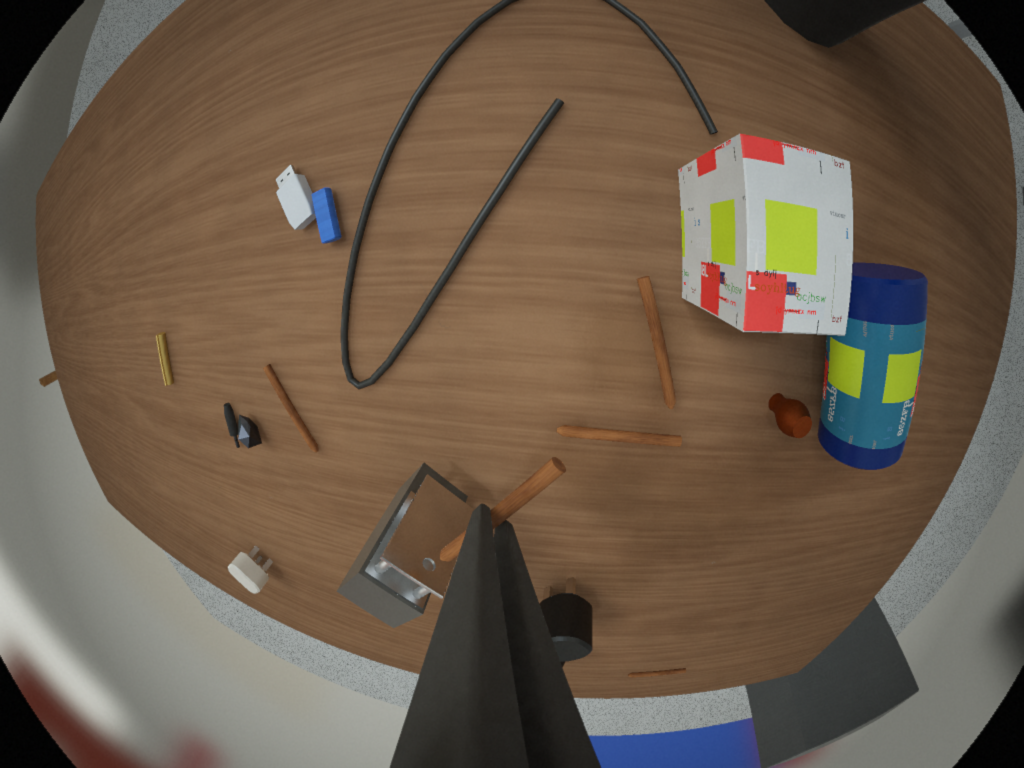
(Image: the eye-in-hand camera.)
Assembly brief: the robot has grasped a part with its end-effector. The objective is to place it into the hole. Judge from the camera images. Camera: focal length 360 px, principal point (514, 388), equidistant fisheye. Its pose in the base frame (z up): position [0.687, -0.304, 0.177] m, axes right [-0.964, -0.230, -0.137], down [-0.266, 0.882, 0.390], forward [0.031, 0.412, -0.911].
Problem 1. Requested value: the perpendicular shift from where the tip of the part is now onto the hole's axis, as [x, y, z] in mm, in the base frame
[0.7, -0.4, -0.8]

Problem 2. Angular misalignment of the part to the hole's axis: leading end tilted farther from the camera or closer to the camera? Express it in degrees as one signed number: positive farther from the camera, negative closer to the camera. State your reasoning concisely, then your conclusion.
Leading end at (442, 558)
50 mm back along its center line: (516, 500)
If it were straight, that would be at (518, 503)
The difference has a component of 0.6 px farther from the camera
At about 1.57 px/mm, that's 0.6 / 1.57 = 0.4 mm
Its rear end leans asin(0.4 / 50) = 0° that way
Final answer: 0

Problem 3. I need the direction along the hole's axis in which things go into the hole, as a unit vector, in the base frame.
[0.47, 0.88, 0.00]

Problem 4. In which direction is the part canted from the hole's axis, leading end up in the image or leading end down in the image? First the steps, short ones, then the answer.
Leading end at (442, 558)
50 mm back along its center line: (516, 500)
If it were straight, that would be at (518, 503)
The difference has a component of 3.8 px up in the image
At about 2.8 px/mm, that's 3.8 / 2.8 = 1.4 mm
Its rear end leans asin(1.4 / 50) = 2° that way, so its leading end points down in the image
Final answer: Down

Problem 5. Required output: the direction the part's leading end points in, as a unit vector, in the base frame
[0.45, 0.89, 0.02]

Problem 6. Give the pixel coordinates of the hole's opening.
(429, 564)

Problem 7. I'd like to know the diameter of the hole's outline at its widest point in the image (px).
15 px

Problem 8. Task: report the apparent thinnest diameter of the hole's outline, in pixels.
11 px

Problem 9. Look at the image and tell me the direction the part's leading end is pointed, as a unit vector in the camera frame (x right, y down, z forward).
[-0.64, 0.68, 0.37]

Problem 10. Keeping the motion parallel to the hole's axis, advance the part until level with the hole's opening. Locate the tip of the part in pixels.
(429, 566)
